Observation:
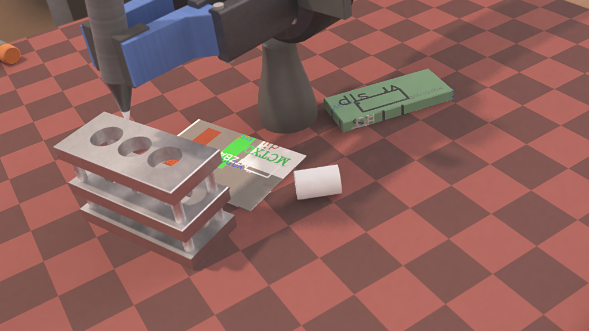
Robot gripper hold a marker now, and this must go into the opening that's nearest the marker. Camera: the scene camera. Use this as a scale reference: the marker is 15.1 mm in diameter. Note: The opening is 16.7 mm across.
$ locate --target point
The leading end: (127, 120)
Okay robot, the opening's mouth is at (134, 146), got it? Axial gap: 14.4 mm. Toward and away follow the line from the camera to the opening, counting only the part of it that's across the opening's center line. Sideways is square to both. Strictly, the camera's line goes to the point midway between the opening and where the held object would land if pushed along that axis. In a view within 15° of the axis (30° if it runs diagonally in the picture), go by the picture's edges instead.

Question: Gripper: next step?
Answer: Swing the marker's tail end 6° left and 4° farther from the camera, pivoting on its leading end. Shift the marker 1.3 mm closer to the camera. Then push it straight in.
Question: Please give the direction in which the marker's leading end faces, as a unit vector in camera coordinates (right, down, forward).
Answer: [-0.01, 0.77, 0.63]
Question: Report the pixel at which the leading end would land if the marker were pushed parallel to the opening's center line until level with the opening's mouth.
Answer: (135, 144)
